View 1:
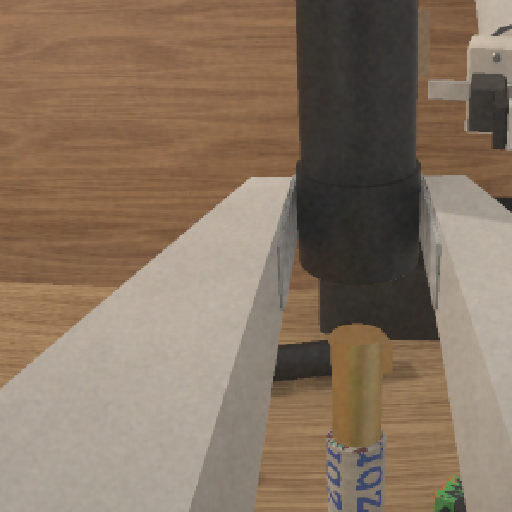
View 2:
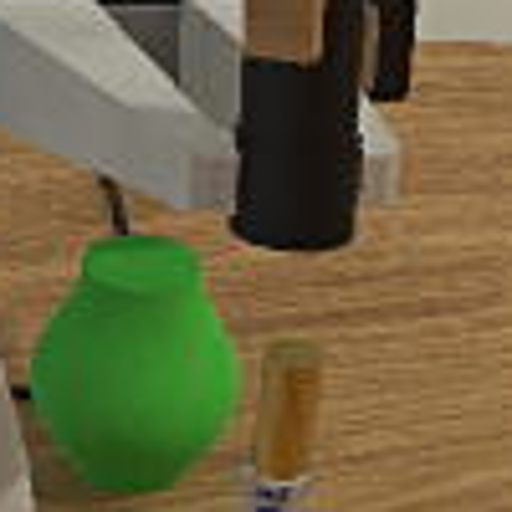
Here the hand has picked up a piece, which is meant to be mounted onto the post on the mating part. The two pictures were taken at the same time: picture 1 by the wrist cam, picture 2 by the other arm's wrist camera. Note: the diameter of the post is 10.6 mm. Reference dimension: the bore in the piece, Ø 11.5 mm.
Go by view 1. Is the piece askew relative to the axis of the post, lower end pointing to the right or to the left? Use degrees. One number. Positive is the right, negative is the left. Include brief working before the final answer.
Lower end at (358, 257)
30 mm back along its center line: (357, 96)
If it were straight, that would be at (359, 92)
The difference has a component of 1.8 px to the left
At about 5.86 px/mm, that's 1.8 / 5.86 = 0.3 mm
Its top leans asin(0.3 / 30) = 1° that way, so its lower end points to the right
Answer: 1
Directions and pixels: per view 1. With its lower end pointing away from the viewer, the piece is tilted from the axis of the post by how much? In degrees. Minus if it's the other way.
9
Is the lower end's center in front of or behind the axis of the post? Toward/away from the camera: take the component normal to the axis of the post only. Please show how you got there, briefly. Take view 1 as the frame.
View 1: lower end at (358, 257), post at (357, 334)
View 2: lower end at (291, 232), post at (295, 353)
Let g be the gap along the axis, d the offset away from view 1's camera, and s the offset to the right in view 1
s ≈ 0.2 mm
In view 1 it looks 14.0 mm out along the axis: 0.91 g + 0.42 d = 14.0
In view 2 it looks 20.5 mm out along the axis: 0.85 g - 0.48 d - 0.21 s = 20.5
Solving: g = 19.3 mm, d = -8.6 mm
Answer: In front
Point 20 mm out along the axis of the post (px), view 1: (357, 240)
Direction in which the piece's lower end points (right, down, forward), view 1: [0.01, 0.95, 0.30]
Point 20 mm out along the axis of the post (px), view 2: (309, 252)
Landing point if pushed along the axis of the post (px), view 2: (278, 327)
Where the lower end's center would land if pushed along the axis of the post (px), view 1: (358, 353)
